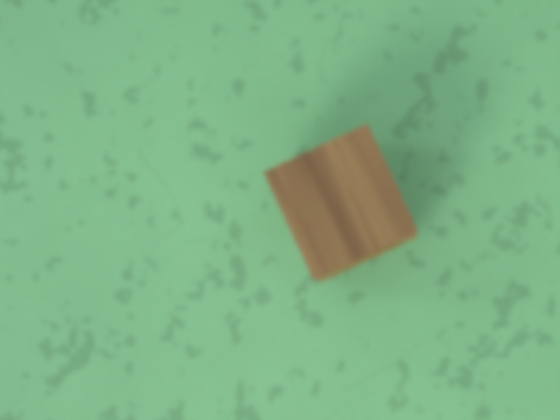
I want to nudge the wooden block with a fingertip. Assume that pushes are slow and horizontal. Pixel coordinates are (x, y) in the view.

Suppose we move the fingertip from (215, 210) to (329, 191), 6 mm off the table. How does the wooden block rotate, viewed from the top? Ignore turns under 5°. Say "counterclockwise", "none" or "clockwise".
clockwise
